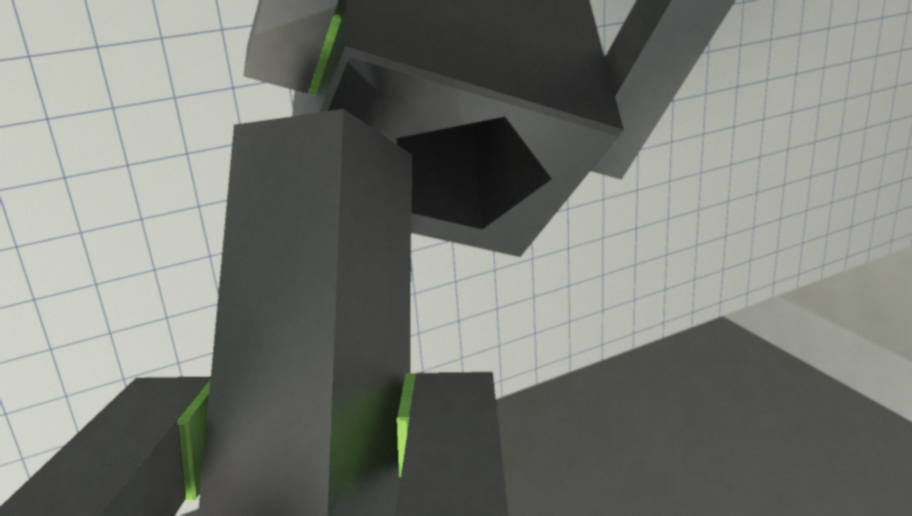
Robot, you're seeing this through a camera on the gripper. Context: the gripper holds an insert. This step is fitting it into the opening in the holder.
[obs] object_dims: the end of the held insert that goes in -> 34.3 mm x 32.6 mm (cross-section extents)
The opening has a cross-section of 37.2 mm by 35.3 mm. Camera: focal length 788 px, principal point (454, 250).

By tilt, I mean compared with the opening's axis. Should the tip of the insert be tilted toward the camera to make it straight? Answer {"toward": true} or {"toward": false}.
{"toward": false}
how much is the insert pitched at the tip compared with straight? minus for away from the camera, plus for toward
+17°
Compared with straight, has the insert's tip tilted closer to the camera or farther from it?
Closer to the camera.
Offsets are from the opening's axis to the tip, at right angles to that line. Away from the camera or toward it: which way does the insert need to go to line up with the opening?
away
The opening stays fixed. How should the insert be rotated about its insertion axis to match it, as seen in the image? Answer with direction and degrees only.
clockwise 2 degrees
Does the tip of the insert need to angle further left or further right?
Further left
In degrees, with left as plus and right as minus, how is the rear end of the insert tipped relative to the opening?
+2°
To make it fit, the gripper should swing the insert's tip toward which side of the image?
Left
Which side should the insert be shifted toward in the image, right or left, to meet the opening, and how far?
Right, 30 mm
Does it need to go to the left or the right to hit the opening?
right
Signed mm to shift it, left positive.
-30 mm
